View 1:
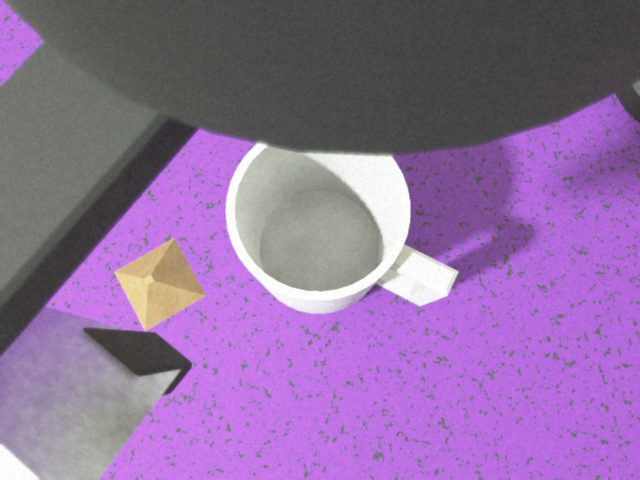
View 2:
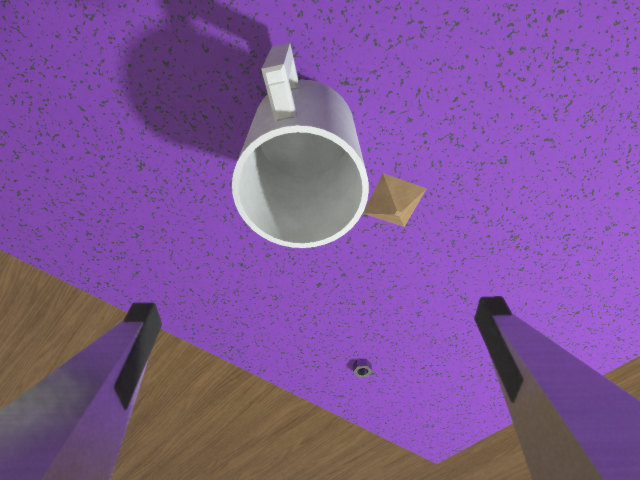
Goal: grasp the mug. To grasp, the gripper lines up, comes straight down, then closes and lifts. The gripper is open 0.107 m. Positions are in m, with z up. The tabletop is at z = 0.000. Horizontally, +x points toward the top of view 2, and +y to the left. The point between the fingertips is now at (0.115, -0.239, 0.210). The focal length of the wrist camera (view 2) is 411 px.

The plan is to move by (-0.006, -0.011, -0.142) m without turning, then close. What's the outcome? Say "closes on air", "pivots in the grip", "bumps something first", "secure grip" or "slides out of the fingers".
bumps something first

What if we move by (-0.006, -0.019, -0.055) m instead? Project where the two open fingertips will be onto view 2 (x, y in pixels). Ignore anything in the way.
(240, 236) and (474, 232)

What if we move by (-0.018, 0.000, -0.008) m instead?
(176, 332) and (459, 327)

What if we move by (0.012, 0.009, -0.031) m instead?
(154, 232) and (433, 227)

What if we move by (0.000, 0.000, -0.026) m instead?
(180, 265) and (454, 260)

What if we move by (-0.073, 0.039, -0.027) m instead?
(129, 382) and (346, 378)

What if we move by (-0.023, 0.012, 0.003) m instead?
(137, 366) and (433, 360)

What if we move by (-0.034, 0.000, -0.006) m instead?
(183, 364) and (452, 359)

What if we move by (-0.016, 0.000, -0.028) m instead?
(188, 293) and (446, 289)
